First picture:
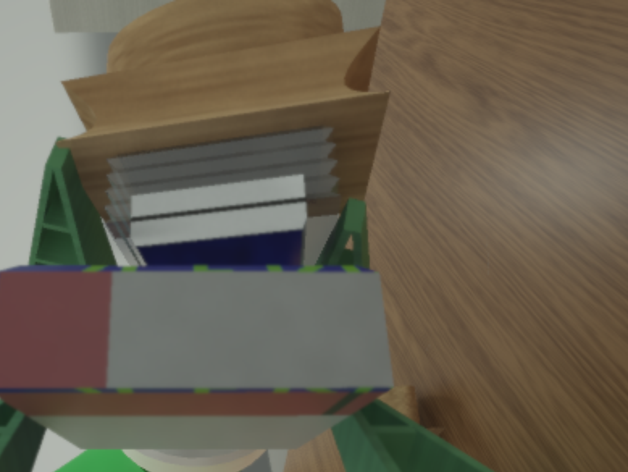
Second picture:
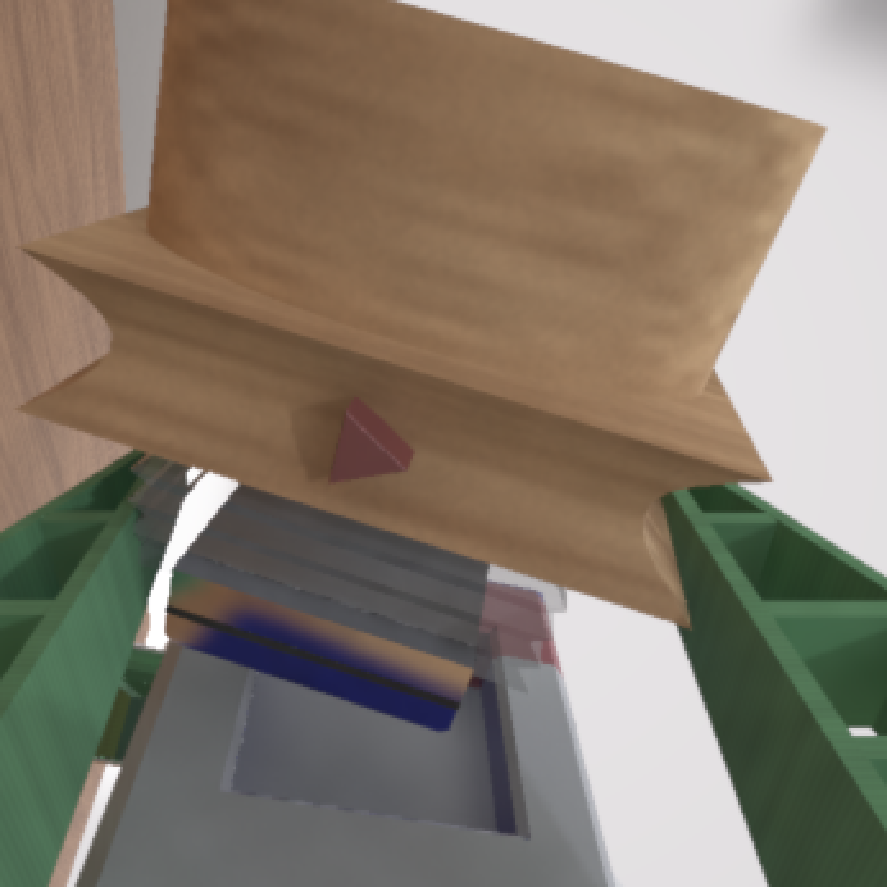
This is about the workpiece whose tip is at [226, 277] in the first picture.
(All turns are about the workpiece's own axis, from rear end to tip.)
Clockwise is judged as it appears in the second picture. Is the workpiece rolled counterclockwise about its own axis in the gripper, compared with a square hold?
no
